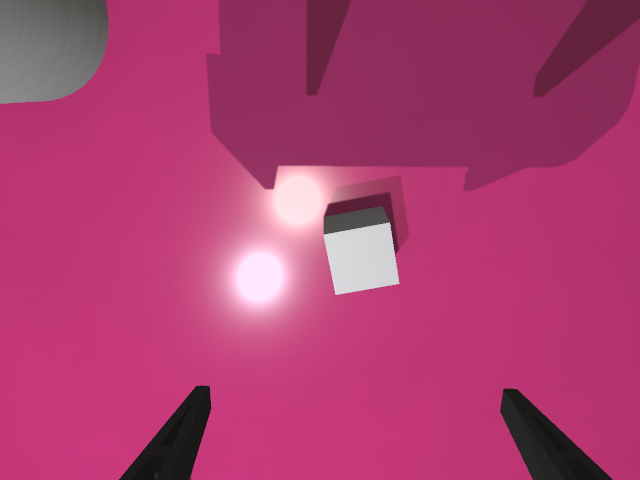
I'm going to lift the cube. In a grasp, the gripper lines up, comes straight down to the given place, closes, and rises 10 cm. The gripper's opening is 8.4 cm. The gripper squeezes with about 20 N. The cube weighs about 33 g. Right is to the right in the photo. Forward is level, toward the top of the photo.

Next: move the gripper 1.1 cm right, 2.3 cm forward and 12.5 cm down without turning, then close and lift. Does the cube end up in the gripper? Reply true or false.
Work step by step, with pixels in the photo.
Open fingertips: (281, 211) and (442, 212)
Their height above the table: 1.7 cm
Way in: clear.
The fingers overlap it by 1.7 cm from their tips.
They only catch its edge, so the first finger pushes it aside.
Answer: false

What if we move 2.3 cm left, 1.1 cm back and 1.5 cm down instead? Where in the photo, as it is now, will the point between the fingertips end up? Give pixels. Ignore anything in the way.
(281, 398)

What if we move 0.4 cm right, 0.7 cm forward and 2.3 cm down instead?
(364, 336)
